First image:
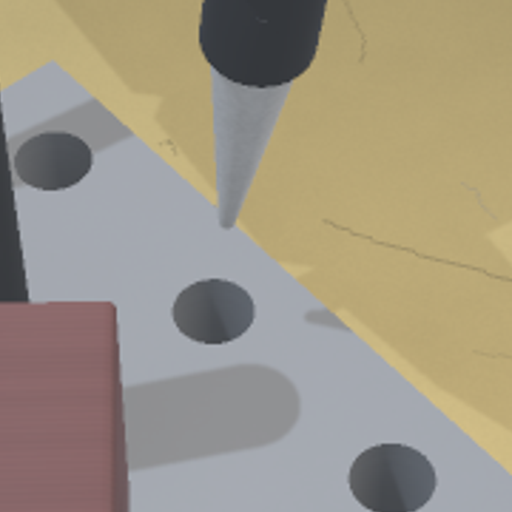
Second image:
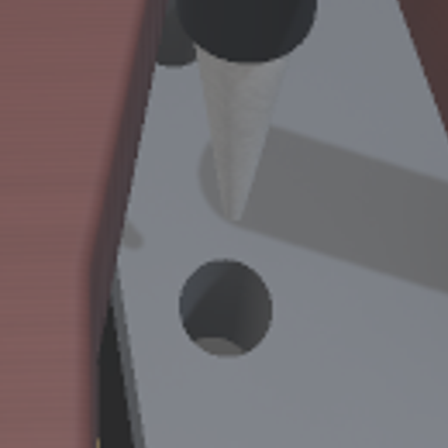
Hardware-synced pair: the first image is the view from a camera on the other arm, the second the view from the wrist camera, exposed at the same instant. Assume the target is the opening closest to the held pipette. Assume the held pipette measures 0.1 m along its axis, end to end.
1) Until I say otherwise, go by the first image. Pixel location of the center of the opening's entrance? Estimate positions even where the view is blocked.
(213,311)
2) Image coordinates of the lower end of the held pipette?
(226,221)
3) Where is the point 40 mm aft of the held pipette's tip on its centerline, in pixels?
(261,19)
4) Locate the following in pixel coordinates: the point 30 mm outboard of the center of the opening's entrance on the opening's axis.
(207,150)
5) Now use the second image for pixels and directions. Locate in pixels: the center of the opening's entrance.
(225,307)
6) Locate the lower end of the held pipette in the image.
(233,211)
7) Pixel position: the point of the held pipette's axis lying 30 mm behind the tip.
(243,47)
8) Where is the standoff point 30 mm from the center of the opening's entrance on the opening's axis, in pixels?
(239,227)
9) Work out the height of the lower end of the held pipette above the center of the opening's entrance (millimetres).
21.5 mm
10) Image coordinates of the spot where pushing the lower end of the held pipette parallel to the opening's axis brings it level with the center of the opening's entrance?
(224,270)
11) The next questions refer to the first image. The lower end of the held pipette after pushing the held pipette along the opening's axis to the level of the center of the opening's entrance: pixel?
(229,332)
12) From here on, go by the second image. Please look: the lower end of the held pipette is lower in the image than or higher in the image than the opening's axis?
higher
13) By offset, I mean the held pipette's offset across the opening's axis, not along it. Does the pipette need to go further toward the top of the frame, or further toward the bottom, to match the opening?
Further toward the bottom
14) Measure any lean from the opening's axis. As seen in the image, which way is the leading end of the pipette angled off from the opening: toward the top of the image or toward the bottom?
bottom
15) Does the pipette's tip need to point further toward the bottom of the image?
No
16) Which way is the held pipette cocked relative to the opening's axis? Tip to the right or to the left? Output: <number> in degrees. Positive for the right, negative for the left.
0
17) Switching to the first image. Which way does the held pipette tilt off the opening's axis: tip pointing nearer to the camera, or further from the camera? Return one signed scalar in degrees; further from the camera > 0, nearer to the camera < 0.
+10
